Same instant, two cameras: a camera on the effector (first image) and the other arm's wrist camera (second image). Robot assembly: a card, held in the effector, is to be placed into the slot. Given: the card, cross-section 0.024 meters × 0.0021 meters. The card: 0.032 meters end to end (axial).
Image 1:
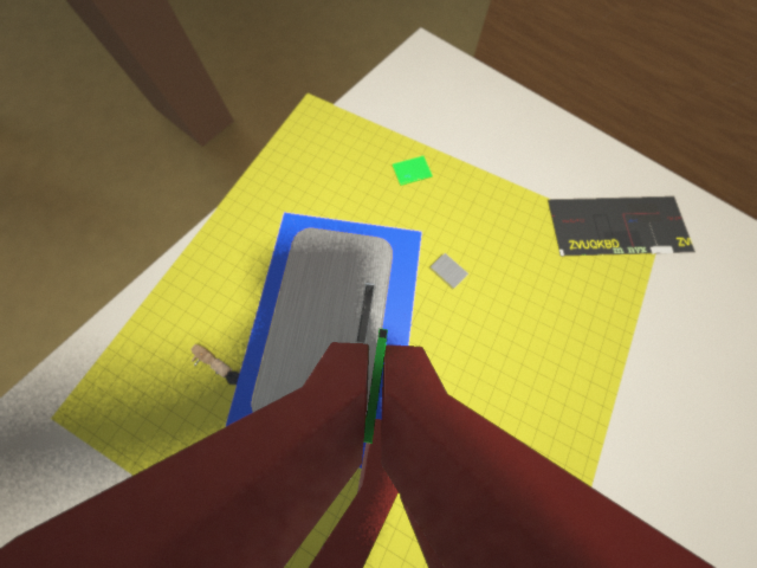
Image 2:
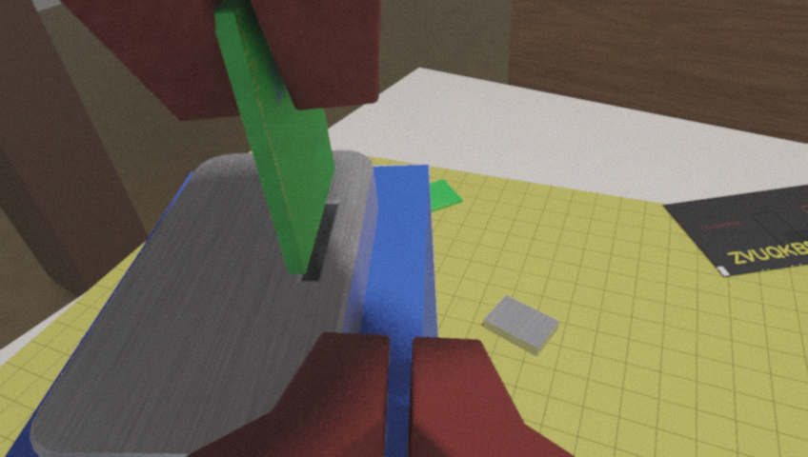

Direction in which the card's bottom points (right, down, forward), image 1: [0.00, 0.30, 0.95]
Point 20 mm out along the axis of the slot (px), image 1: (363, 301)
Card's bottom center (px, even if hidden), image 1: (376, 380)
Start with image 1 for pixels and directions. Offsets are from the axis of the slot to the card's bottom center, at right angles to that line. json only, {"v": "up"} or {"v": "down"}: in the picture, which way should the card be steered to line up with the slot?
{"v": "up"}
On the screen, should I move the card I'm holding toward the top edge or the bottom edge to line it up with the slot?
top
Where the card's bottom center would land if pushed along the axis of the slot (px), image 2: (342, 336)
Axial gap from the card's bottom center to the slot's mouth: 26.4 mm
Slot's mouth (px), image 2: (320, 237)
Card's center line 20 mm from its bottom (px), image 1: (376, 381)
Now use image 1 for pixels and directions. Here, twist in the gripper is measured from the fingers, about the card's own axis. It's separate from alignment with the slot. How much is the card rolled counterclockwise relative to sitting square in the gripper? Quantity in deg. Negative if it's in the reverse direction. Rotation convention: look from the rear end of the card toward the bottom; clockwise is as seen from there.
-5.9
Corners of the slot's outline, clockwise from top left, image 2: (322, 201), (337, 201), (318, 279), (300, 279)
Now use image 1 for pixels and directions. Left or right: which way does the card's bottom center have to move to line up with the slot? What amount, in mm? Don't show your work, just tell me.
4.7 mm left
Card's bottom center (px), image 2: (315, 216)
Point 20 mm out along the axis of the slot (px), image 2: (302, 156)
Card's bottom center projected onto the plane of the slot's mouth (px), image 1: (376, 380)
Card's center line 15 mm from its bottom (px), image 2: (292, 120)
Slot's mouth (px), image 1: (365, 312)
